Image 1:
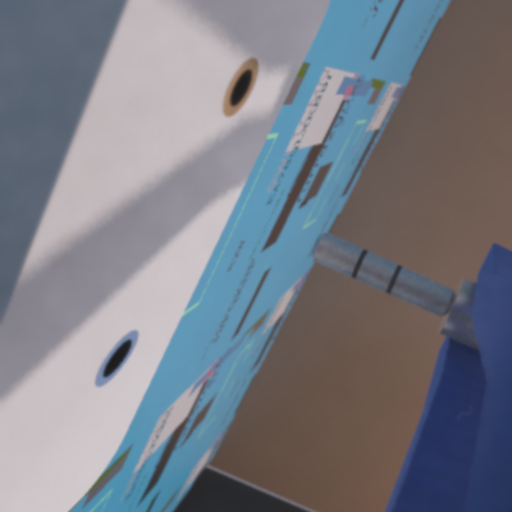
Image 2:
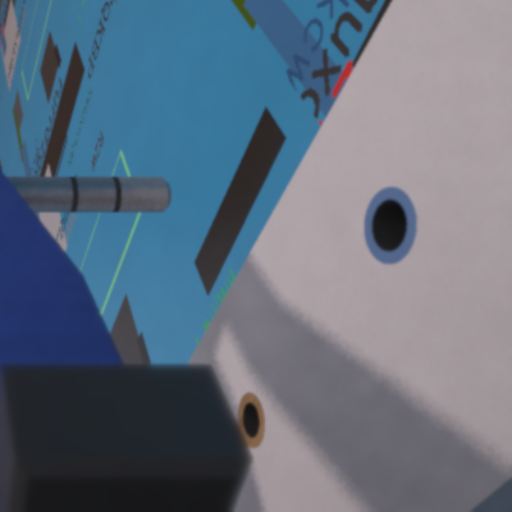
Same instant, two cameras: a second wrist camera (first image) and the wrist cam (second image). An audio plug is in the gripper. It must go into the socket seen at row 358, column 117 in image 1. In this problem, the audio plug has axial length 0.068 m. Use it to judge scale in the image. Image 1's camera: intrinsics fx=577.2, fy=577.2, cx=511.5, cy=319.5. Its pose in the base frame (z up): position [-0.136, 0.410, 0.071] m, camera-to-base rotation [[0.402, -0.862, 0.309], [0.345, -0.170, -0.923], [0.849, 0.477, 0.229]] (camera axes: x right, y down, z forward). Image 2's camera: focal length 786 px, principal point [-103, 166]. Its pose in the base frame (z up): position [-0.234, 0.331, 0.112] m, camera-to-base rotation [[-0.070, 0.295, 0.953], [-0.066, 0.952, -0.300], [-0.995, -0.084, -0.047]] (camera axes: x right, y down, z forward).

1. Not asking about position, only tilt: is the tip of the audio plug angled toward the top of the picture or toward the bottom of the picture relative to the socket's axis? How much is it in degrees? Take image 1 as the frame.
4.5 deg down
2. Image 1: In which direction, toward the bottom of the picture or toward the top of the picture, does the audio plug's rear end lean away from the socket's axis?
up
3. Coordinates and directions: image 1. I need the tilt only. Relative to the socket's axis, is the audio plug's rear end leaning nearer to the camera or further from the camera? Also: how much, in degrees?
3.2 deg nearer
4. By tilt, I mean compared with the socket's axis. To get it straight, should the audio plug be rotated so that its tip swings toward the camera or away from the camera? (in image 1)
Toward the camera
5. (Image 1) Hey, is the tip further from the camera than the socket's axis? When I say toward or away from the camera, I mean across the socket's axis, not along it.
yes
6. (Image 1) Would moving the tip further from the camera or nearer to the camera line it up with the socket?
nearer
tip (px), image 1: [315, 244]
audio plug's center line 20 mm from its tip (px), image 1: [407, 285]
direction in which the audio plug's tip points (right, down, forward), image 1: [-0.90, -0.40, -0.19]
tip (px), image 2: [167, 194]
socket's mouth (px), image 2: [389, 225]
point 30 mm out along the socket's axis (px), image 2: [164, 206]
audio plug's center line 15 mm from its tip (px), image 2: [82, 194]
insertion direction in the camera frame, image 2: [1.00, 0.08, 0.05]
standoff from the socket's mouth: 14.9 mm
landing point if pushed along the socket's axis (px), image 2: [248, 201]
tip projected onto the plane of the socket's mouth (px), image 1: [246, 206]
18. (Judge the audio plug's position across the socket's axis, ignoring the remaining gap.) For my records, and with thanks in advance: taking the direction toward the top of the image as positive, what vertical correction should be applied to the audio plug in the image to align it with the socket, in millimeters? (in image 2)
-1.8 mm
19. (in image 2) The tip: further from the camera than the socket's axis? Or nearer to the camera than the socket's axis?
further
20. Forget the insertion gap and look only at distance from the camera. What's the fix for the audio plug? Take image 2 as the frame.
Move it toward the camera.
